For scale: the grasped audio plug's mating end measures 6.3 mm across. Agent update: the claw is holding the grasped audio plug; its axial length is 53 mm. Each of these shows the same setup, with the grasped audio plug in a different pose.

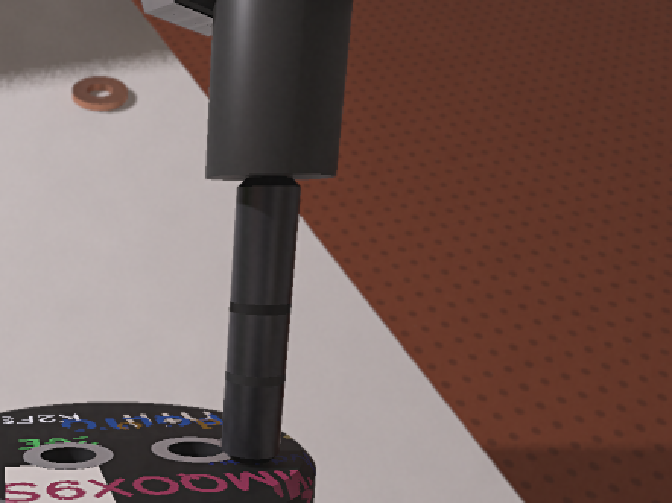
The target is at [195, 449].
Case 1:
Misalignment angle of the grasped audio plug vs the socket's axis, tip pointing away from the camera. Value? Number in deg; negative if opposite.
+2
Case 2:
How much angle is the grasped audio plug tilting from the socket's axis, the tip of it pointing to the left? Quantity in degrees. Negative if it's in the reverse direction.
+1
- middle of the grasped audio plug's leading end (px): [249, 457]

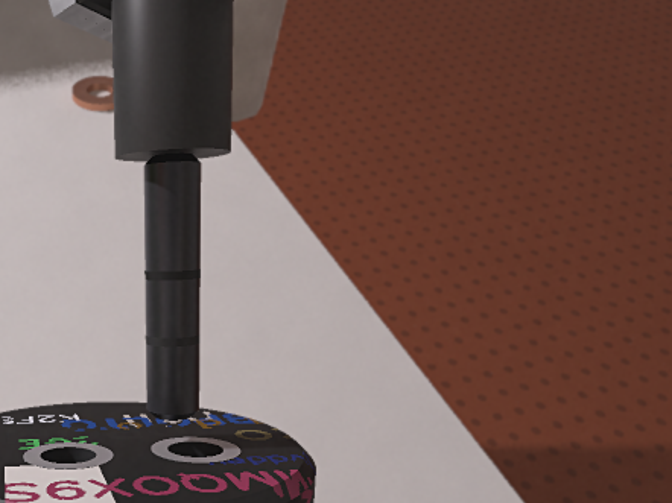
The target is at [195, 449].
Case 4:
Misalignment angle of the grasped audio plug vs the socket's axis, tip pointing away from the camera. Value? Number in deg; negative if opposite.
+1
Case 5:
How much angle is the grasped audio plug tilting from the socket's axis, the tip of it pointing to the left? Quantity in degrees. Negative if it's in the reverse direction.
-1
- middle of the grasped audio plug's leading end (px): [172, 415]

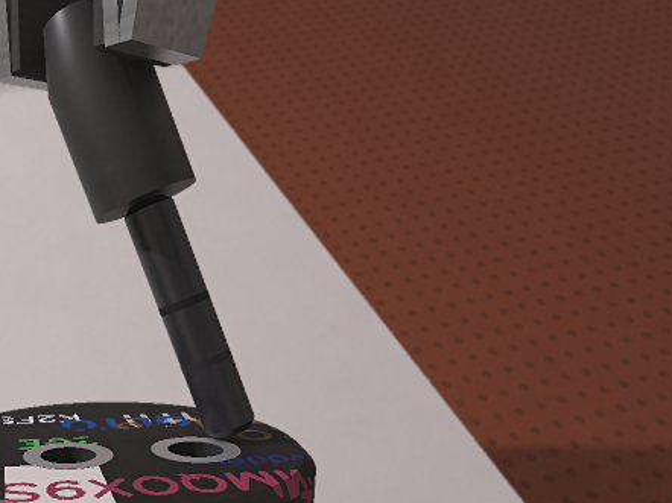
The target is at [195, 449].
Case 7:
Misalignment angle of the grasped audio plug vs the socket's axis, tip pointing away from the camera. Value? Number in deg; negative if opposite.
-2
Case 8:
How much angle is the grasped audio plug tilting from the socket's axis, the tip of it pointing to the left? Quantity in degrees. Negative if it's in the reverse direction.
-22
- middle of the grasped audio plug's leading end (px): [232, 431]

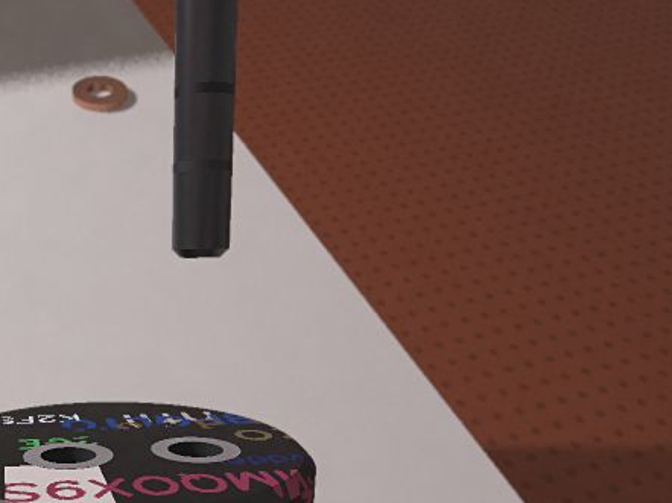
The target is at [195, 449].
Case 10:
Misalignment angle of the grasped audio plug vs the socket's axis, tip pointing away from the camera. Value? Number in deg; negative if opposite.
0
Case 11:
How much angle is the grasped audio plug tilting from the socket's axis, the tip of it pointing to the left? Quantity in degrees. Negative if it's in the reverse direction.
0
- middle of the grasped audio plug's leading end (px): [200, 257]

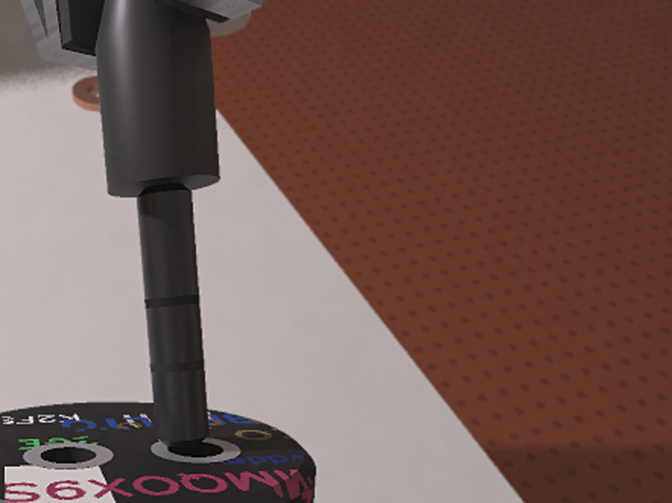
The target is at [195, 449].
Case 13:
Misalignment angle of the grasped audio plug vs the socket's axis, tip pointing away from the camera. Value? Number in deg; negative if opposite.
-4
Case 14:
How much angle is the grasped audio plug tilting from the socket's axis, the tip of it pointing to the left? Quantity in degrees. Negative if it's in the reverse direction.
-6
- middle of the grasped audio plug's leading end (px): [183, 443]

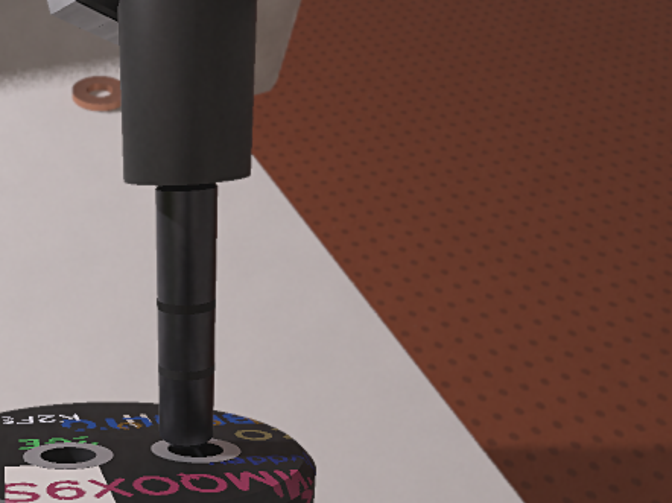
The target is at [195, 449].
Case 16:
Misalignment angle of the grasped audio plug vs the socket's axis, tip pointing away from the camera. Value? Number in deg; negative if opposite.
+11
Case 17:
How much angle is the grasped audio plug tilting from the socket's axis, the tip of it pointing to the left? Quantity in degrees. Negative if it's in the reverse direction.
-1
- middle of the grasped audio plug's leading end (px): [186, 440]

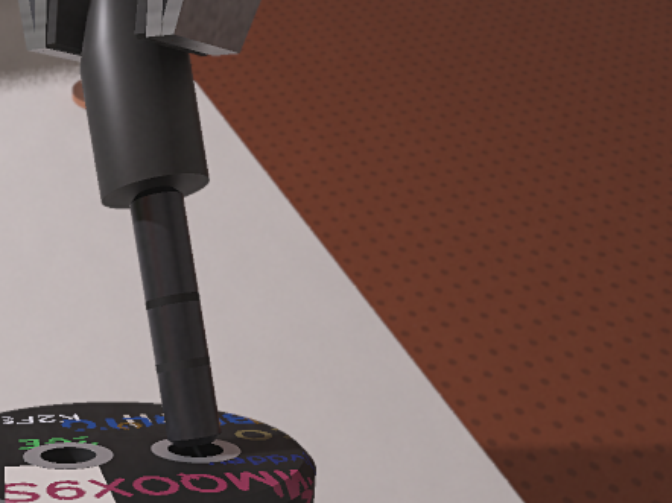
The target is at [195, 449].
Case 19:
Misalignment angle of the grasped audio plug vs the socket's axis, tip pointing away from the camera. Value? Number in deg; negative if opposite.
-10
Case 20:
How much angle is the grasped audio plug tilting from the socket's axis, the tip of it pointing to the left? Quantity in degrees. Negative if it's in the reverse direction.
-10
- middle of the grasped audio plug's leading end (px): [195, 443]
